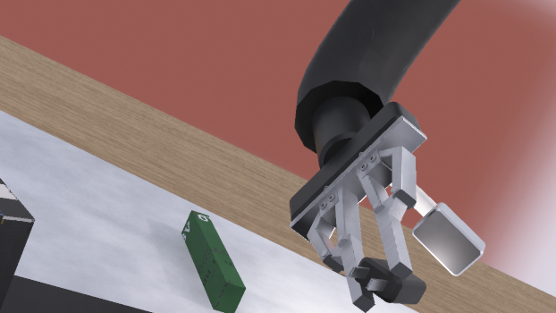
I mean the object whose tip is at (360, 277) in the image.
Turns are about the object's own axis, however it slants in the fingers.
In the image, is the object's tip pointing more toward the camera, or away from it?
Toward
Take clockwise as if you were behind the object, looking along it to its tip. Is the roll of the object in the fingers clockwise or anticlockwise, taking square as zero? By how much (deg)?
19.8° clockwise
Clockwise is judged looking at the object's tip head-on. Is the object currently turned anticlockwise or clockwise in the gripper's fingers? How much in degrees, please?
19.8° anticlockwise
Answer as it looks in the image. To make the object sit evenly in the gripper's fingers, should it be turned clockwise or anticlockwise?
Clockwise
